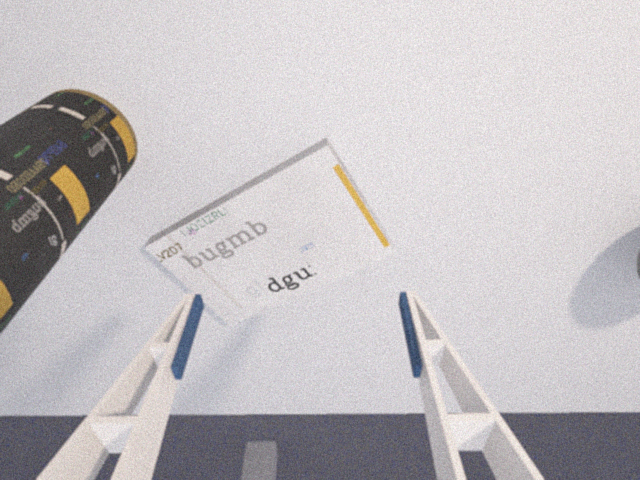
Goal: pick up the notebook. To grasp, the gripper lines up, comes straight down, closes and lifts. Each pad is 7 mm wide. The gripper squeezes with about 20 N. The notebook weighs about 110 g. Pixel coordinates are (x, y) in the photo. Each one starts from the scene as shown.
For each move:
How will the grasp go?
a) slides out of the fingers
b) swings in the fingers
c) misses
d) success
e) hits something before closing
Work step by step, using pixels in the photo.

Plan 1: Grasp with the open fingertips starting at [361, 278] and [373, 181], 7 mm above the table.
Way in: clear.
The fingers overlap it by 4 mm from their tips.
They meet a corner or a slope.
That's too steep for friction to hold.
Answer: a

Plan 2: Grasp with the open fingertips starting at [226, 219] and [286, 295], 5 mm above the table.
Way in: a finger hits the notebook at [227, 222].
Answer: e
